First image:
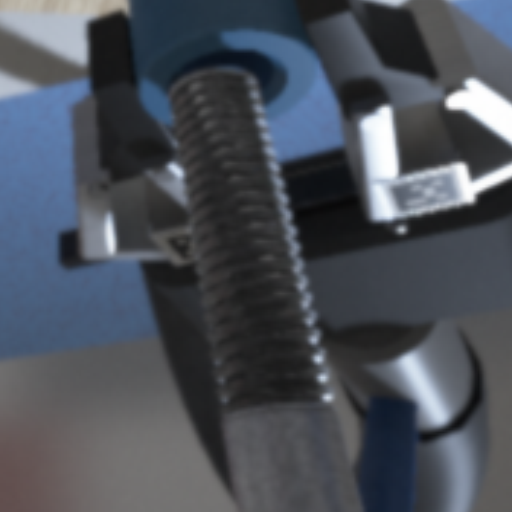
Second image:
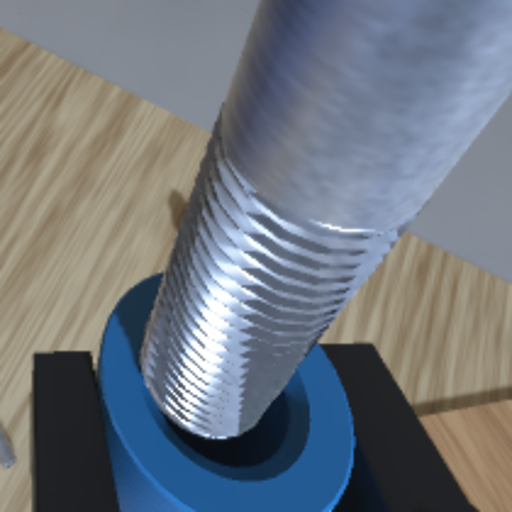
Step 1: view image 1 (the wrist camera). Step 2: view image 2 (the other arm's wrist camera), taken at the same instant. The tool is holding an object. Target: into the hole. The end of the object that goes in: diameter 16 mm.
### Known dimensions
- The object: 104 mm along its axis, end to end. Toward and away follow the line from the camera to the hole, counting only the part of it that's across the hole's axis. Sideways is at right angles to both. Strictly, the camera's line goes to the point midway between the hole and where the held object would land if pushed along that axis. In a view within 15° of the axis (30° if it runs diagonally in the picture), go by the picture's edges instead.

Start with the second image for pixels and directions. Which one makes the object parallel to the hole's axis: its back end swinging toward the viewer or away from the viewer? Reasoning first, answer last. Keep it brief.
If it were straight, the object would be seen about 26° from end-on
It's seen about 23° from end-on
Its back end leans 26 - 23 = 3° toward the viewer, so its tip points away from the viewer
Answer: Away
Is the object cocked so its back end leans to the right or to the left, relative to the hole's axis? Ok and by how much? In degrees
Right, 2°
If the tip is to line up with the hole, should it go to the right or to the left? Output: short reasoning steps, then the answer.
Tip at [200, 369], hole at [221, 383]
Gap along the axis ≈ 0.7 mm
Pushed straight in, it lands at [199, 371]
Its miss has a component of 24.9 px to the left
Scale that way ≈ 9.12 px/mm
Offset = 24.9 / 9.12 = 2.7 mm
Answer: Right
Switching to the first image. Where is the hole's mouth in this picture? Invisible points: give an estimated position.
[227, 85]
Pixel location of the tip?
[212, 88]
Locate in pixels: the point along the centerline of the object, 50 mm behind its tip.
[274, 394]
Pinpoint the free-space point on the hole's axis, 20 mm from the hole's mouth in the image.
[248, 186]
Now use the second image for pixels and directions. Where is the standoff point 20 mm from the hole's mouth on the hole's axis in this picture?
[254, 307]
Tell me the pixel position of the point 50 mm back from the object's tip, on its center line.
[309, 162]
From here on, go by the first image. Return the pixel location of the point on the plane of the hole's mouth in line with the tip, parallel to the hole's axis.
[211, 85]
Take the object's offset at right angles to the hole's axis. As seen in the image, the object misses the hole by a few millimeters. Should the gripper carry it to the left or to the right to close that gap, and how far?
To the right, 2.6 mm
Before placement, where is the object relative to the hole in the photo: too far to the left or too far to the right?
It's too far to the left.
